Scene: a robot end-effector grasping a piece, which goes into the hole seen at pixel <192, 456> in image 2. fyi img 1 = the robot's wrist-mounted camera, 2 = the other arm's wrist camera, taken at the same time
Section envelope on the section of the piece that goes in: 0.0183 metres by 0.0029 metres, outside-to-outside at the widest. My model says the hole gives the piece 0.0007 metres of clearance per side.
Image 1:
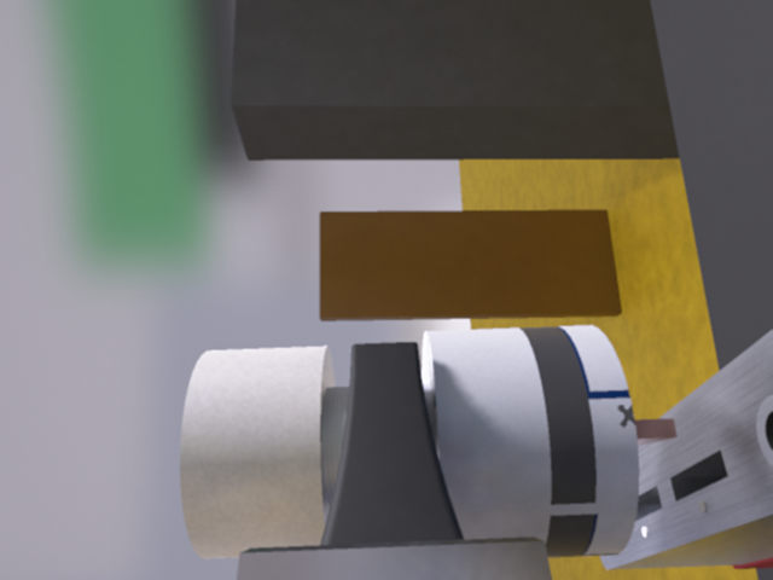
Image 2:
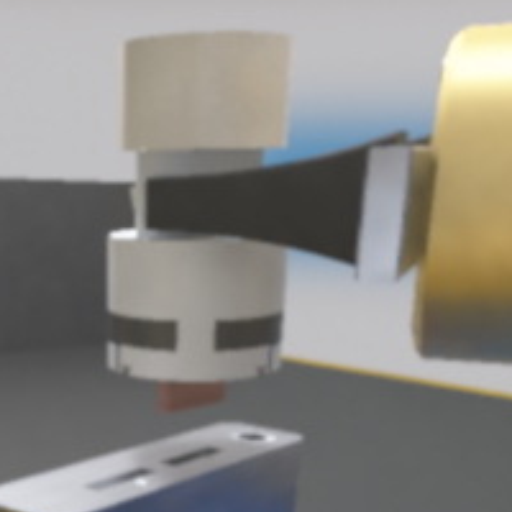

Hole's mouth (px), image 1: (696, 477)
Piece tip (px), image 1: (654, 433)
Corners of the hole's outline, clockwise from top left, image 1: (670, 478), (720, 449), (728, 476), (675, 501)
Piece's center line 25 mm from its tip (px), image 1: (504, 439)
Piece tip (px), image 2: (191, 406)
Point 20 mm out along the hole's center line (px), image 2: (198, 365)
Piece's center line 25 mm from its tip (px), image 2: (196, 293)
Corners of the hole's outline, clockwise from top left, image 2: (158, 462), (208, 446), (224, 450), (174, 466)
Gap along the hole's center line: 9.1 mm
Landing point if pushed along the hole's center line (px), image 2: (188, 445)
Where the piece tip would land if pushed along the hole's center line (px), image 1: (707, 432)
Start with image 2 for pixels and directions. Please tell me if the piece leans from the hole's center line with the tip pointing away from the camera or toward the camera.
Away
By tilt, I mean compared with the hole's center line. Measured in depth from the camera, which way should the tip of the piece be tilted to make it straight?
Toward the camera
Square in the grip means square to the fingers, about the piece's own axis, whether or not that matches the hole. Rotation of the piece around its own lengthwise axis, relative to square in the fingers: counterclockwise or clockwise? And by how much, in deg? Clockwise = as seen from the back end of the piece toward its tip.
26 degrees clockwise
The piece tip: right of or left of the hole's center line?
Left
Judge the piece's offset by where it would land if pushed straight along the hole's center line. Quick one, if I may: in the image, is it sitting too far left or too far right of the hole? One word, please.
left
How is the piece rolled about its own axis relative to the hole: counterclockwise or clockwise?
Clockwise
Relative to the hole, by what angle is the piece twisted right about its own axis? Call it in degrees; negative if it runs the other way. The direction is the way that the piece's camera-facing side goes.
-11
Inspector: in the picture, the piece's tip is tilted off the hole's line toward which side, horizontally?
Right
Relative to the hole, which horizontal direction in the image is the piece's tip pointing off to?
Right
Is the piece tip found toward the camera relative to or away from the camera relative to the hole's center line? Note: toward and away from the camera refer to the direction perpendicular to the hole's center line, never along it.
Away
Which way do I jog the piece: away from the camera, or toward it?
toward
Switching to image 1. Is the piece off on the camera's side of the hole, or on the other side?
the camera's side
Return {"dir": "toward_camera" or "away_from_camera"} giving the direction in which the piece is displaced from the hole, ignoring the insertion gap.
{"dir": "toward_camera"}
